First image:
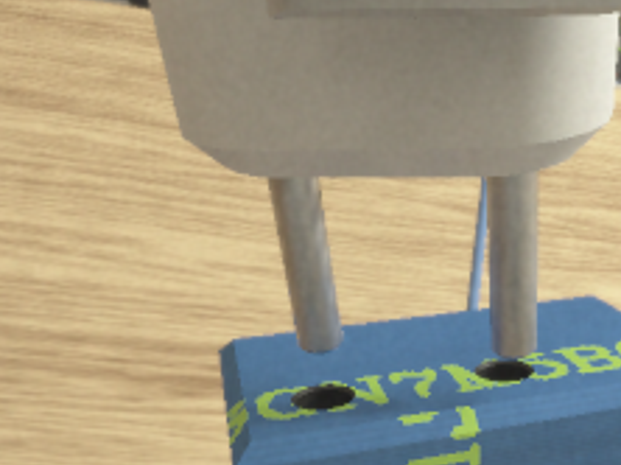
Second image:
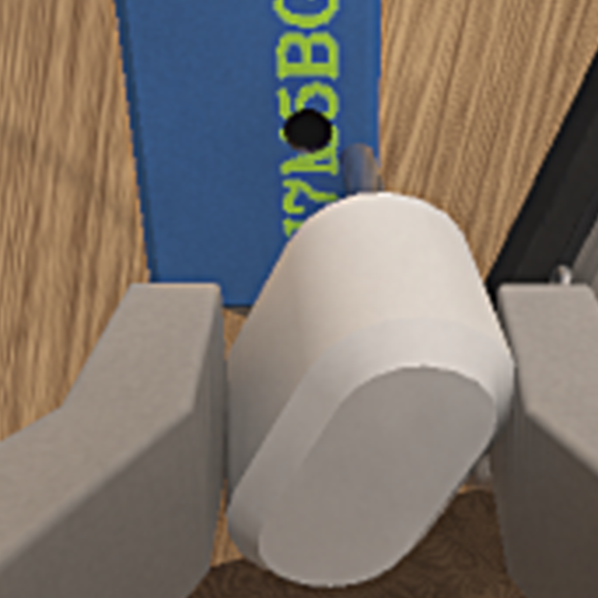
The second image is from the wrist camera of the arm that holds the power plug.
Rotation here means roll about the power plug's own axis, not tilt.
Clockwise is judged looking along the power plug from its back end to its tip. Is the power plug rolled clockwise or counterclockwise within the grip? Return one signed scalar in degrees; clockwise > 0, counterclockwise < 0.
27

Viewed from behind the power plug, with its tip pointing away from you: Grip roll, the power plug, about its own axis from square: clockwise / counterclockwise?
Clockwise

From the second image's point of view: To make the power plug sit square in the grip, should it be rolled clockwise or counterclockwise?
Counterclockwise

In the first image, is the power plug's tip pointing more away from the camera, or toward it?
Away

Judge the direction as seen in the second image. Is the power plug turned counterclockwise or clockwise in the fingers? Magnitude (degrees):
Clockwise, 27°
